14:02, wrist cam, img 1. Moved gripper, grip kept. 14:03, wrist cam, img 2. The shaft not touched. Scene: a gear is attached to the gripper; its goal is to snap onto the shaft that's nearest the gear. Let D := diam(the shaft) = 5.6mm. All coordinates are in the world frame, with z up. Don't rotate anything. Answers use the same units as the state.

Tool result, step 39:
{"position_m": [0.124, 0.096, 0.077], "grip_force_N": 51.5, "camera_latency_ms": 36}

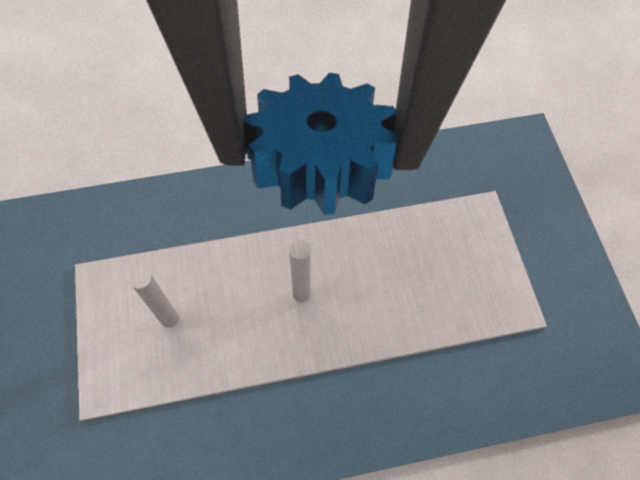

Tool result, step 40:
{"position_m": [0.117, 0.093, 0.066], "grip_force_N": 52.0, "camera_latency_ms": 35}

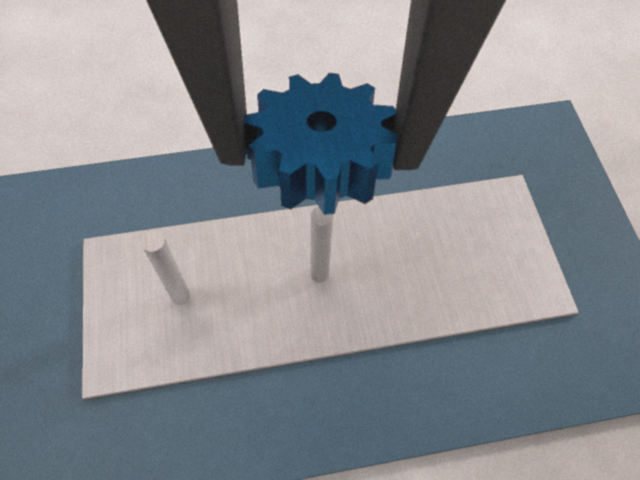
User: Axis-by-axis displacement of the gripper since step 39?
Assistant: [-0.007, -0.003, -0.011]
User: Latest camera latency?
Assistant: 35 ms
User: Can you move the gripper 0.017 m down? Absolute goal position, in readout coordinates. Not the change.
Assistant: [0.117, 0.093, 0.049]
